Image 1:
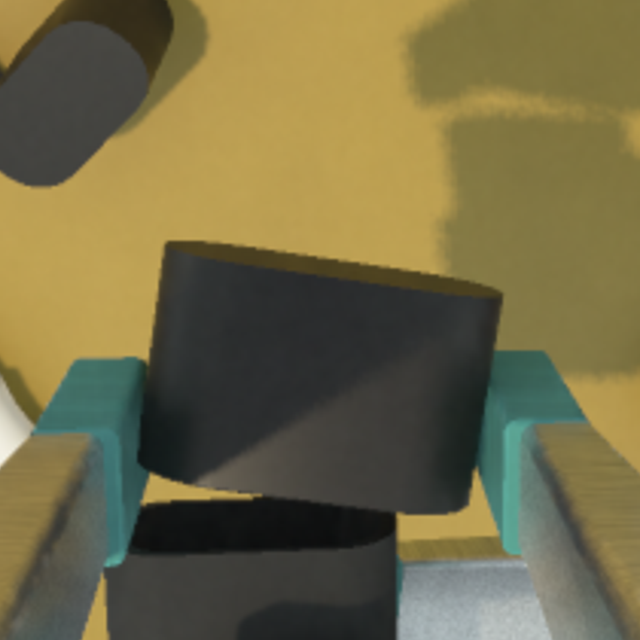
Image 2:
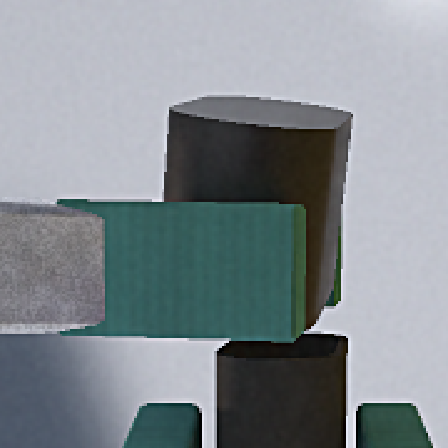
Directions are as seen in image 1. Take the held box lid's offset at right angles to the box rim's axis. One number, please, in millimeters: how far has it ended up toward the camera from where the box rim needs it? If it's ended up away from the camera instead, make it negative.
+4.6 mm
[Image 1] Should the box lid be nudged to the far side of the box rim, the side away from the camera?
Yes
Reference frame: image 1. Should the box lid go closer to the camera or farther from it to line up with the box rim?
Farther
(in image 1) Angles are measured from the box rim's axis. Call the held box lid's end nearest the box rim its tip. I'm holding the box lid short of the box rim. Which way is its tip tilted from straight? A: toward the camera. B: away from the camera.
A
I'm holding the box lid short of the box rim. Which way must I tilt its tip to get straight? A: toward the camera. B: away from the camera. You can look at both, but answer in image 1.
B
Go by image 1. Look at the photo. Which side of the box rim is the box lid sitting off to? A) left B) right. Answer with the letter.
B
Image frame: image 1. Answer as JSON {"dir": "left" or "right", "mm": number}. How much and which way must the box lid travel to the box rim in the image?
{"dir": "left", "mm": 6.9}
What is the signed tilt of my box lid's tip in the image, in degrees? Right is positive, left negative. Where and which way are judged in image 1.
-9°
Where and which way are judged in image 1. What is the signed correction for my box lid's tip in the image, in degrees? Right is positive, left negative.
9°
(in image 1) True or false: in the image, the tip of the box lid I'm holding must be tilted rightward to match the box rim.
True
